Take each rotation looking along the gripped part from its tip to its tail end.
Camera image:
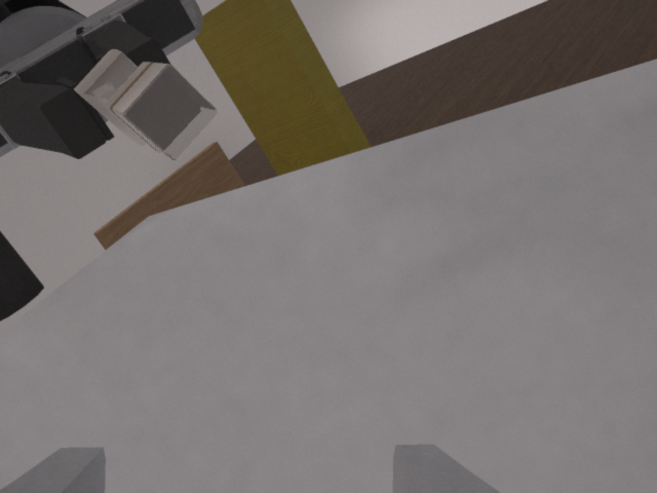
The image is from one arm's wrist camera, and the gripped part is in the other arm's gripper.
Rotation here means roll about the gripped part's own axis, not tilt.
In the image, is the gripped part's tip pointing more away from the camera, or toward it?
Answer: Toward
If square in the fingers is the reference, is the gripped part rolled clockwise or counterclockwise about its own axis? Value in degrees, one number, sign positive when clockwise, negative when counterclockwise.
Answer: -15.4
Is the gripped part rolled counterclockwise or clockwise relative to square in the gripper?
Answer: Counterclockwise
